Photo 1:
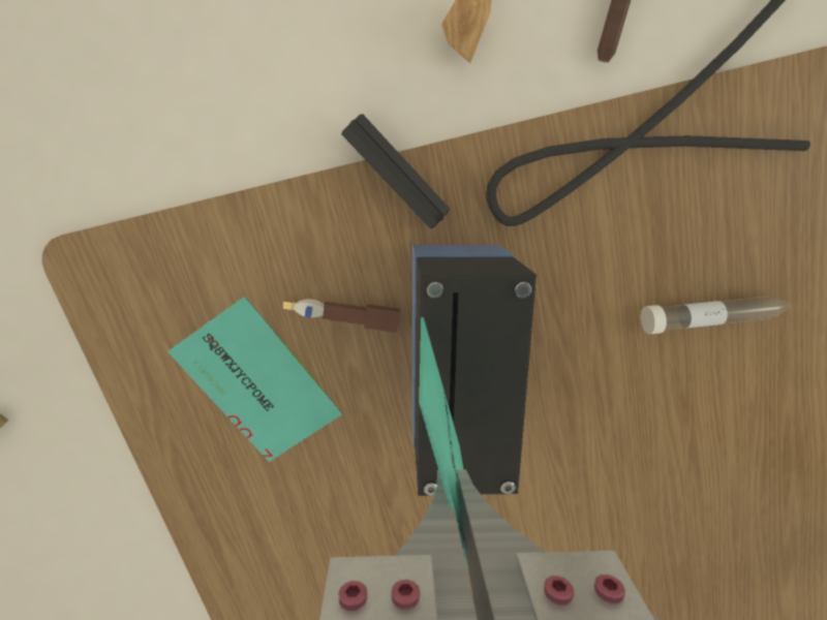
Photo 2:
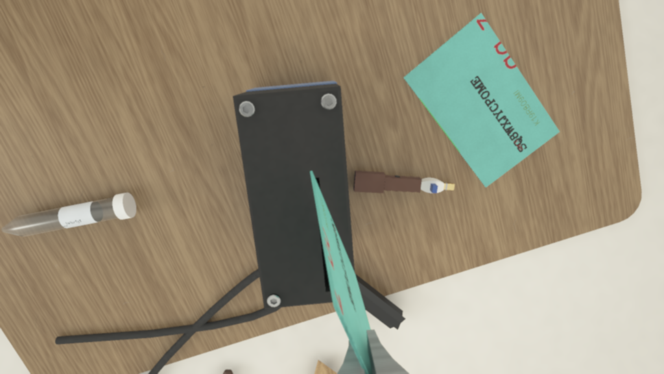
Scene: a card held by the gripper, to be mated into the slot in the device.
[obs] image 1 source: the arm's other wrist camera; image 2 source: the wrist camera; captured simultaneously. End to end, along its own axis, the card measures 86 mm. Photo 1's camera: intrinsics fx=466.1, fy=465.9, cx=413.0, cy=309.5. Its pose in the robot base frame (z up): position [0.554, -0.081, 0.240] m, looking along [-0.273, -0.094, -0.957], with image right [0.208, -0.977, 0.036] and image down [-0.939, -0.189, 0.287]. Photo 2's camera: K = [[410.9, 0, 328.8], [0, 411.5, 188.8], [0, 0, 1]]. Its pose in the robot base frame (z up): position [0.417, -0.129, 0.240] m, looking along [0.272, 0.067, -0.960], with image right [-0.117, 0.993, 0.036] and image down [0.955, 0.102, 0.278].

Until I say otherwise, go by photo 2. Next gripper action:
Tilt the card's tail end 3.3° left and 6.3° towards the camera, pivoting on its tip. Twist it 16.0° clockwise, as seen from its tail end. Move the card 5 mm left and 7 mm away from the camera. Then slide it straight in.
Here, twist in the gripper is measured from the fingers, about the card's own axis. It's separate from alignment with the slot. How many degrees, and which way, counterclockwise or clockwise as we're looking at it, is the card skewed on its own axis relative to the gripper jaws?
15.8 degrees counterclockwise
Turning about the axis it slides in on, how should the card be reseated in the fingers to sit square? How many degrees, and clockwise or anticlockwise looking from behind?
15.8 degrees clockwise
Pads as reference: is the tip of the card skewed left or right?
Left
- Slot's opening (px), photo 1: (453, 360)
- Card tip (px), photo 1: (440, 383)
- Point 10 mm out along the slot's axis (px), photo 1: (456, 370)
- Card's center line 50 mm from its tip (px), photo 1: (447, 442)
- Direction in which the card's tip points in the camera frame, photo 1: [0.02, -0.18, 0.98]
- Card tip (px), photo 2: (333, 225)
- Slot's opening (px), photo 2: (322, 237)
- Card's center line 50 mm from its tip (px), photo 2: (351, 297)
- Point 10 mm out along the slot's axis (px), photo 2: (323, 246)
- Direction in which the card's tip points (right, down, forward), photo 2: [-0.10, -0.38, 0.92]
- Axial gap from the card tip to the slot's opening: 6 mm
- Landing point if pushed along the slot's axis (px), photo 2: (333, 220)
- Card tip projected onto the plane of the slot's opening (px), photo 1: (439, 377)
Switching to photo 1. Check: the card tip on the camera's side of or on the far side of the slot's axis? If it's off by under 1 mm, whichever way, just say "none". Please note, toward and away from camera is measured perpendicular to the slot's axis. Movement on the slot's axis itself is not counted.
Far side
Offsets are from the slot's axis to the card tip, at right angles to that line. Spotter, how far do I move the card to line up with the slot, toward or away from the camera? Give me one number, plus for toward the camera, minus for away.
+6 mm
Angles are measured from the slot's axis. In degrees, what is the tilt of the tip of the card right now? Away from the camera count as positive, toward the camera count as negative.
+7.0°
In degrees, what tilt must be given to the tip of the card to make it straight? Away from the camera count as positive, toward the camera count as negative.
-7.0°
